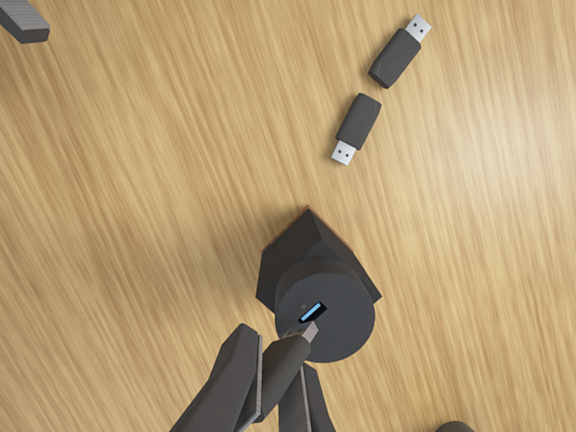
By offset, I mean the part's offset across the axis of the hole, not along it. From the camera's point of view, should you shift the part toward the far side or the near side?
The near side
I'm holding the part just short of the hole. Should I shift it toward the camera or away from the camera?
I should shift it toward the camera.
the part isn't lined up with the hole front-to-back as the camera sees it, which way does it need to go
forward, toward the camera
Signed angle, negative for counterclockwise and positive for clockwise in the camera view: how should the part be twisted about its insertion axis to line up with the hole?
-12°
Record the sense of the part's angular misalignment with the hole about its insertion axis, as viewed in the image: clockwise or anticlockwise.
clockwise
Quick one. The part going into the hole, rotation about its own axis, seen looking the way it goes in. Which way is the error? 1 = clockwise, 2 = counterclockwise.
1
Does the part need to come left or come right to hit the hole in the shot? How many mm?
Right, 4.3 mm
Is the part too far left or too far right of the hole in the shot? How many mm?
Left, 4.3 mm
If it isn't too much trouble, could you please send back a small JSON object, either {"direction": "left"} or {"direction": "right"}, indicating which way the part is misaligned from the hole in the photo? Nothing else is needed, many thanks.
{"direction": "left"}
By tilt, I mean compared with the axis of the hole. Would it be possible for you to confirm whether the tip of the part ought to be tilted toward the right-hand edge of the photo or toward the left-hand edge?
It ought to be tilted toward the left-hand edge.
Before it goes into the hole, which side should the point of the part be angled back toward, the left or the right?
It should be angled back toward the left.
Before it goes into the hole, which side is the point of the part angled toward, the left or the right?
It's angled toward the right.
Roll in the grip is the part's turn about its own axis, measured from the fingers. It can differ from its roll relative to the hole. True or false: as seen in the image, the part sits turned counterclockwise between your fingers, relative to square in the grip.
False
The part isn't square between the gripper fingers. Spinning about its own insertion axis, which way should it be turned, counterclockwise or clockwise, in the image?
counterclockwise
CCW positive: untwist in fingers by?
+14°
